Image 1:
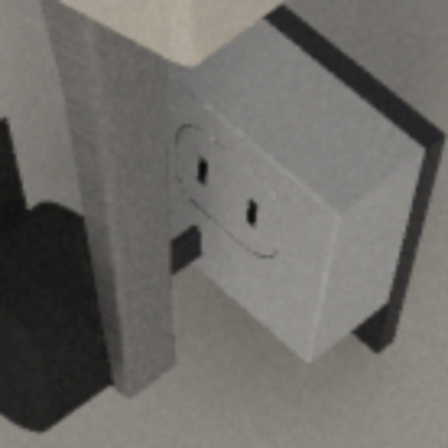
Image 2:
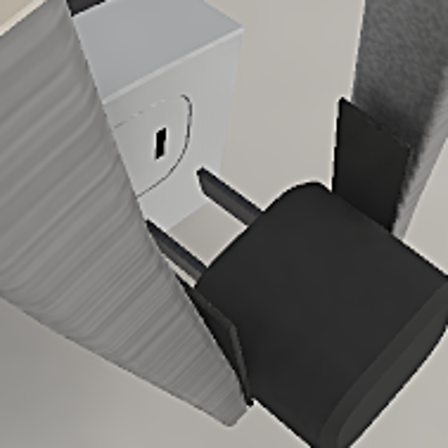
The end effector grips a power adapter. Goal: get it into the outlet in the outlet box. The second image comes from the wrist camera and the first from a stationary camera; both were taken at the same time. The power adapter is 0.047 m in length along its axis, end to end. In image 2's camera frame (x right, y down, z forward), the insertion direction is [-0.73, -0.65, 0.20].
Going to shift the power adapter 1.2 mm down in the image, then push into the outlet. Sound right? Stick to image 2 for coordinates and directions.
Not yet. That move goes the wrong way. Tilt the power adapter's tail end 2 deg down in the image and 4 deg away from the camera, pivoting on its tip. Roll it 16 deg clockwise, as seen from its tail end. Move the power adapter 1.2 mm up in the image. Then push it straight in.
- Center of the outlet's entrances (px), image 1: [227, 192]
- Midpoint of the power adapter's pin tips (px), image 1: [174, 224]
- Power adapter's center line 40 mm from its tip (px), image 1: [10, 338]
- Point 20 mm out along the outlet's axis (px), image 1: [147, 252]
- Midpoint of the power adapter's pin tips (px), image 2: [174, 204]
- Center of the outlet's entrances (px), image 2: [133, 160]
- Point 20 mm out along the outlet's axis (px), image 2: [214, 227]
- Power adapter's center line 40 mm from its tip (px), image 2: [361, 351]
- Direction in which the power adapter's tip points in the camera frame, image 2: [-0.74, -0.61, 0.27]
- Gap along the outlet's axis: 11.9 mm
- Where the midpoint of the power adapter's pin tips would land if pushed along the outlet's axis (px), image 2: [127, 165]
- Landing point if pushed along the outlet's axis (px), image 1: [222, 188]
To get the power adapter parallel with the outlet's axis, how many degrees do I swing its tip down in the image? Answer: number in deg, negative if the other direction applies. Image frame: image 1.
-2
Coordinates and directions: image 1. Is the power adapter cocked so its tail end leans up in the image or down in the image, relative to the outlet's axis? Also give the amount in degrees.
Up, 2 deg
